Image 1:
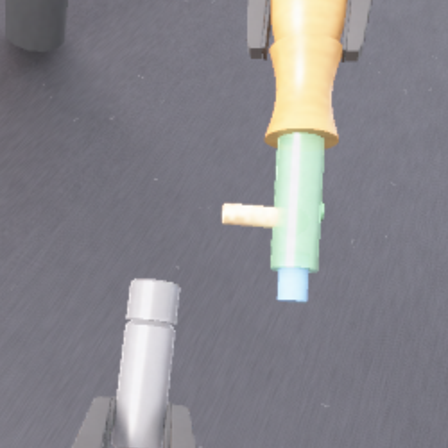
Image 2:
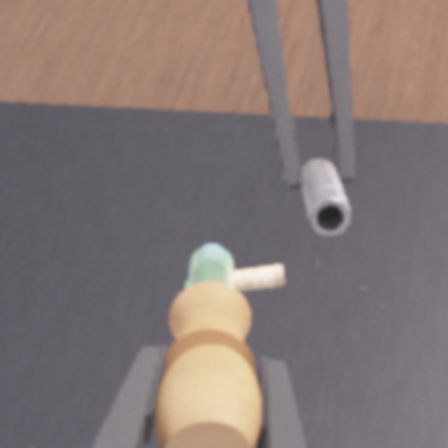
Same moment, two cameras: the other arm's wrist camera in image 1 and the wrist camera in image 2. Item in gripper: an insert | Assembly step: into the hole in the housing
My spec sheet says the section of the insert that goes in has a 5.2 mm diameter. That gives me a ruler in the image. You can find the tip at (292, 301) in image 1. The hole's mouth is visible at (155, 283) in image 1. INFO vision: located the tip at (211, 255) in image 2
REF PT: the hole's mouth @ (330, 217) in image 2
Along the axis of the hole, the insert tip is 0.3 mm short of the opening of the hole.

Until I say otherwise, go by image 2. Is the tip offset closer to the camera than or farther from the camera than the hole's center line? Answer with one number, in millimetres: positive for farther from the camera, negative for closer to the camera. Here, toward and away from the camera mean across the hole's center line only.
6.0

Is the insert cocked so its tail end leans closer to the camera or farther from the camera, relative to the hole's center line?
Closer

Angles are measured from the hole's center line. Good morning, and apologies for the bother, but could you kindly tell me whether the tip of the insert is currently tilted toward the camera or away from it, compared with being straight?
Away

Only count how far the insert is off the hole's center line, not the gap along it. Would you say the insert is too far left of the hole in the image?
Yes

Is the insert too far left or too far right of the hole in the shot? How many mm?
Left, 24.1 mm
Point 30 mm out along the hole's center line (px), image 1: (175, 115)
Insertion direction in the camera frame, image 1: [-0.11, 0.98, -0.14]
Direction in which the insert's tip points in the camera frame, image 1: [-0.07, 0.99, -0.10]
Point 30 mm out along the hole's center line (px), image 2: (349, 283)
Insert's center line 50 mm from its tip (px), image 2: (208, 383)
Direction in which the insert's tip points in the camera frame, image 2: [-0.03, -0.32, 0.95]
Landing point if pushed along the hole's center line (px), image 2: (211, 255)
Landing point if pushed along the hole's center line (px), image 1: (291, 302)

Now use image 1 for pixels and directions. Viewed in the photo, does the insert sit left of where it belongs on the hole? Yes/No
No

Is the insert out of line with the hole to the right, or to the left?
right
